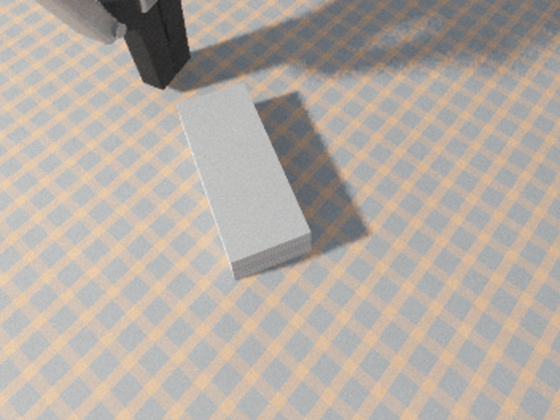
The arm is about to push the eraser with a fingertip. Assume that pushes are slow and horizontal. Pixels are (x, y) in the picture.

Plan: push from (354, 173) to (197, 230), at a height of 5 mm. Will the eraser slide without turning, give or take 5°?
No
